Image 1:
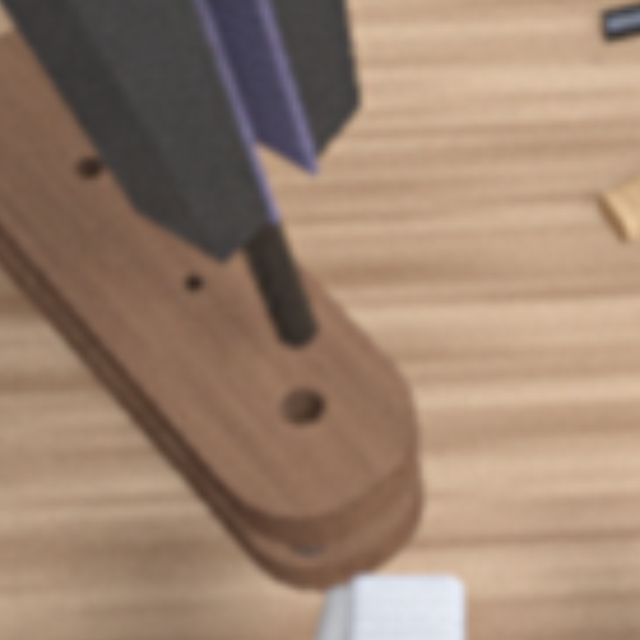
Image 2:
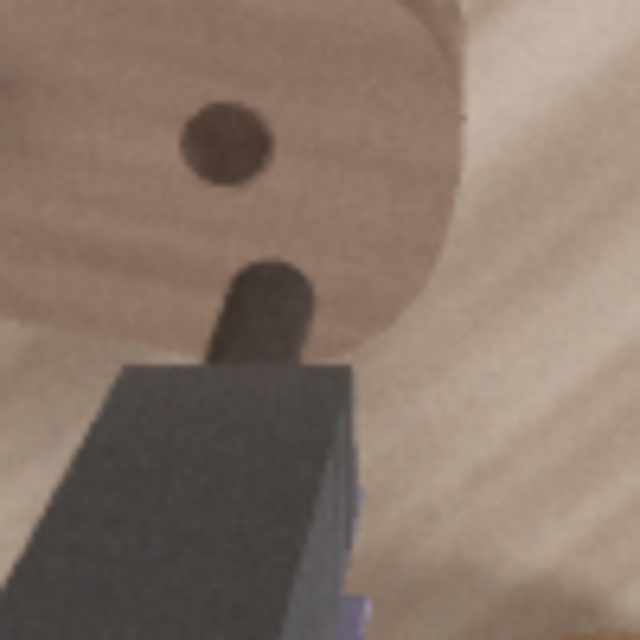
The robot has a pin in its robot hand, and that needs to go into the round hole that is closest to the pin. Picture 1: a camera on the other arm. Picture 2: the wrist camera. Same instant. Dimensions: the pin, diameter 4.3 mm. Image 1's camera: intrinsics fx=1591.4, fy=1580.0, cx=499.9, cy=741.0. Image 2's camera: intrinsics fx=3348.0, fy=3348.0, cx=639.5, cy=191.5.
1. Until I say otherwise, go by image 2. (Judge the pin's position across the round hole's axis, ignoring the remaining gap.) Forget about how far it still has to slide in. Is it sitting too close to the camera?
No
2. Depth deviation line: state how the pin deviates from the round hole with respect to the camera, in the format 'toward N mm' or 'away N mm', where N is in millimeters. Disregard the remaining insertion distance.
away 0.8 mm
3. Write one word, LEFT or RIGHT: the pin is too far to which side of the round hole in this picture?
RIGHT
